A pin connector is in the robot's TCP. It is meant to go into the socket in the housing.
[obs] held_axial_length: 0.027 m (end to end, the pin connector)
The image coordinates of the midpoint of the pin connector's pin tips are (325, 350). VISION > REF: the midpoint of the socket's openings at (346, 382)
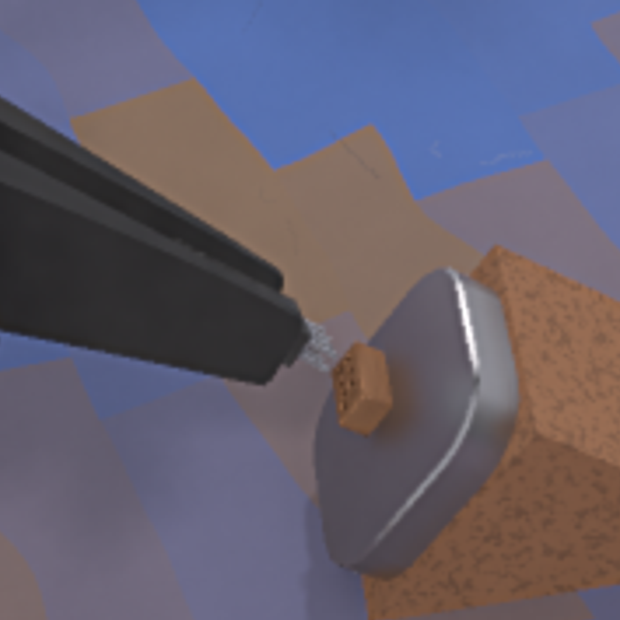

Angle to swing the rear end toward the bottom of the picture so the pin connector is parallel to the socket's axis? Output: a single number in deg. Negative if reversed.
4
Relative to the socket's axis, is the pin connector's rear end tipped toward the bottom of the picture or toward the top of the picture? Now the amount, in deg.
4° up
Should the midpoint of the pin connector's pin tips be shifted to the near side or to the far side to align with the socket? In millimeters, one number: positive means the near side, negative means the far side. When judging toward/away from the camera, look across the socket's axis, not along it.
-2.1
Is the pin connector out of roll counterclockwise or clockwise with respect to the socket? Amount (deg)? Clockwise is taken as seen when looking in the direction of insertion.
Unclear from this view: somewhere between 12° clockwise and 18° counterclockwise. I'd look again from closer, or from another side.
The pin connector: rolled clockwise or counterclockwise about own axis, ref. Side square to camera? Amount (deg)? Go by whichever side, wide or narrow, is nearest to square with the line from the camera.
Hard to tell from this view: probably between 24° clockwise and 6° counterclockwise. A closer look or another angle would help.
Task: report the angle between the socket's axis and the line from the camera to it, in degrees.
65
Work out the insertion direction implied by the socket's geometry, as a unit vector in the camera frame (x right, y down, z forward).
[0.77, 0.29, 0.57]
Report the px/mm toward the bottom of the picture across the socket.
6.5
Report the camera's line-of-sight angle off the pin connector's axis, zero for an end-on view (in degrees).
65
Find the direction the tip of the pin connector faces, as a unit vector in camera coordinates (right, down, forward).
[0.73, 0.35, 0.59]
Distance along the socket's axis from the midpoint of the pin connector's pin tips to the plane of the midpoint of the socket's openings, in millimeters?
6.1 mm
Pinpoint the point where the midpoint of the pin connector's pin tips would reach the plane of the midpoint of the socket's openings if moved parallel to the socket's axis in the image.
(360, 364)
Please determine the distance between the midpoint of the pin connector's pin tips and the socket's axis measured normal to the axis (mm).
3.9
